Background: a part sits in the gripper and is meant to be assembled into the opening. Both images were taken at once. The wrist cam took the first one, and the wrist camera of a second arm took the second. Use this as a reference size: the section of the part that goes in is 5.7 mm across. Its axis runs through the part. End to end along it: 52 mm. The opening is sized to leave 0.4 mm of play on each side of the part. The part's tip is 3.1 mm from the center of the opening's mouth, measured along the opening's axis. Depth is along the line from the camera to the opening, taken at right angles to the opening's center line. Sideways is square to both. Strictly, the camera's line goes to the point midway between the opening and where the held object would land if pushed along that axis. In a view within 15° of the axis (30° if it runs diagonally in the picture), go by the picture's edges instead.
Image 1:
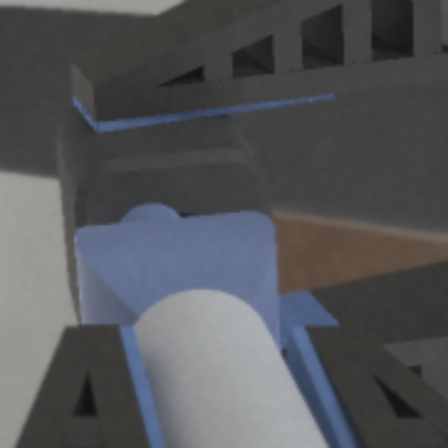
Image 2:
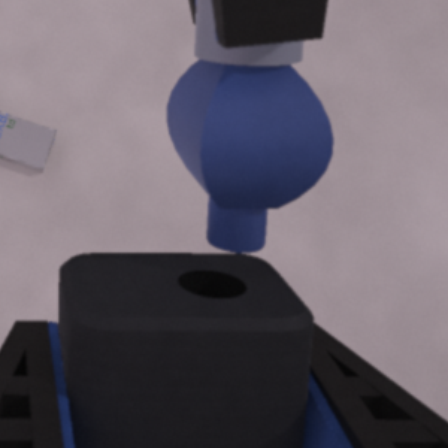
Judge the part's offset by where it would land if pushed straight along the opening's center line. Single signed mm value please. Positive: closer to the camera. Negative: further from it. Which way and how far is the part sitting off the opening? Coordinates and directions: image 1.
3.7
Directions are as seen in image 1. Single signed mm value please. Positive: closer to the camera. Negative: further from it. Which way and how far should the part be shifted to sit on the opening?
-3.7
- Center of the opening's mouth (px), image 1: (181, 248)
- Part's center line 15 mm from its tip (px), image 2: (244, 95)
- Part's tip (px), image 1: (150, 235)
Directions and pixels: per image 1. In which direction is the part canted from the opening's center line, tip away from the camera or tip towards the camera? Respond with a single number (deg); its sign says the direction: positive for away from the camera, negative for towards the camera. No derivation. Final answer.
0
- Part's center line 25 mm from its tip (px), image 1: (219, 409)
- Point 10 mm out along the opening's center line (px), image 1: (206, 307)
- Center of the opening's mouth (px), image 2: (211, 283)
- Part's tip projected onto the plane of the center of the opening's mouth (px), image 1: (144, 219)
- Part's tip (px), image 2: (235, 242)
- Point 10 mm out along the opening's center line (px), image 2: (217, 185)
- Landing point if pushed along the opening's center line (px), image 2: (233, 271)
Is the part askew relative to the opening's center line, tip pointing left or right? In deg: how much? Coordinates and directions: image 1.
0 degrees
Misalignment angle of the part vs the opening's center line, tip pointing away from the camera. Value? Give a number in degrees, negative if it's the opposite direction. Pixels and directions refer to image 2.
0
